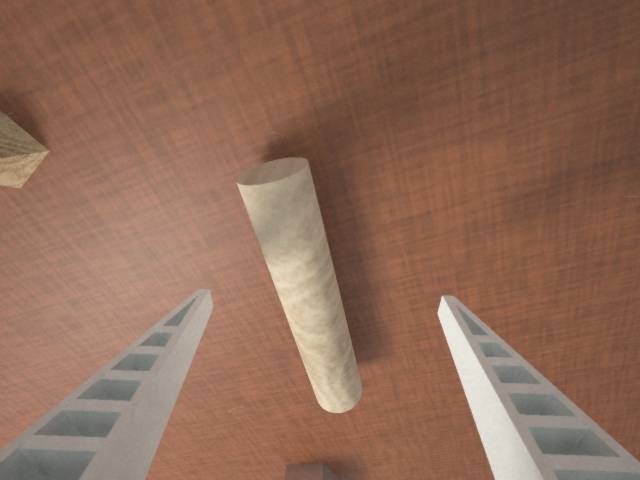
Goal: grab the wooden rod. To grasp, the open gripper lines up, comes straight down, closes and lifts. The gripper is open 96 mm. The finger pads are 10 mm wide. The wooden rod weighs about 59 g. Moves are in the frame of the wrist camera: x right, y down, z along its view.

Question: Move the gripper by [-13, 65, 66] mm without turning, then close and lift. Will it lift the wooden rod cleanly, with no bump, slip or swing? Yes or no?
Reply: Yes
